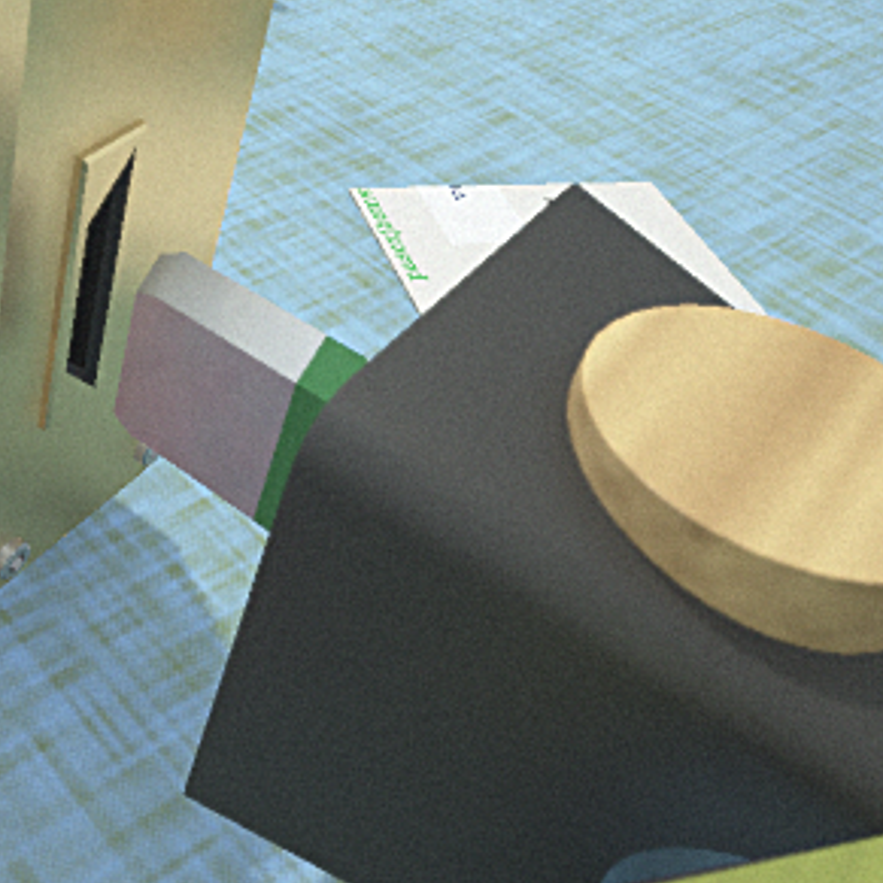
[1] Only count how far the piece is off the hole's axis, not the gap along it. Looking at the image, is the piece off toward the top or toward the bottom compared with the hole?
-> It's off toward the bottom of the image.
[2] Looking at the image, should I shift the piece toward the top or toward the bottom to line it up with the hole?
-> Shift it toward the top of the image.
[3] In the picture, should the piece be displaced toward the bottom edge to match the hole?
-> No
